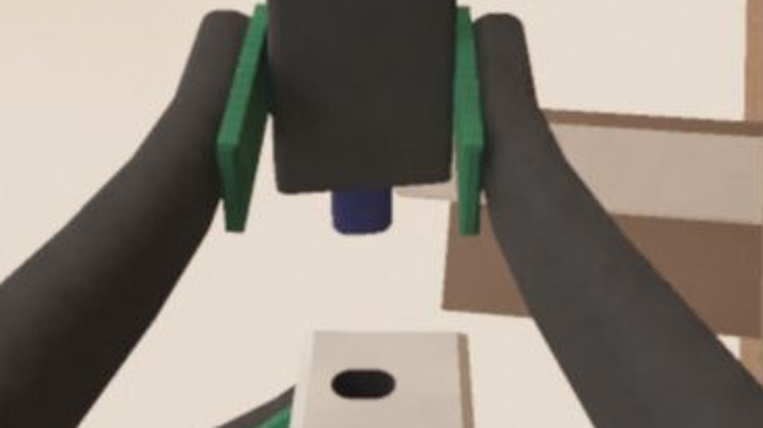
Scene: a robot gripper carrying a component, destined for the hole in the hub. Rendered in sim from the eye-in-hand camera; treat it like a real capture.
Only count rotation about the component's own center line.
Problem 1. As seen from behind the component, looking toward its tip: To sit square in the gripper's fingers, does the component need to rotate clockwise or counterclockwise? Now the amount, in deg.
clockwise, 10 deg
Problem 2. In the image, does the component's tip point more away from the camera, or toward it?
away
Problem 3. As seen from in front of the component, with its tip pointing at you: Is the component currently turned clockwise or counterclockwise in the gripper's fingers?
clockwise
